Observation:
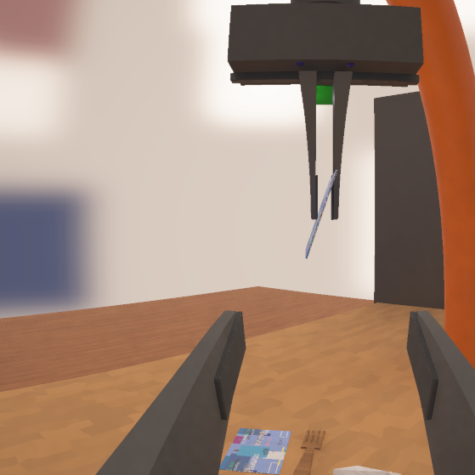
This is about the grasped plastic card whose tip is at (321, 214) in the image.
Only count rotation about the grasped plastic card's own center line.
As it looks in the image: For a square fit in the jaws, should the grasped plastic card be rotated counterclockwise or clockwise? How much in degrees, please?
18.8 degrees counterclockwise

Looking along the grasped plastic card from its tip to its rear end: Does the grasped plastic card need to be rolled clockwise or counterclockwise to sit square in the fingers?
Counterclockwise
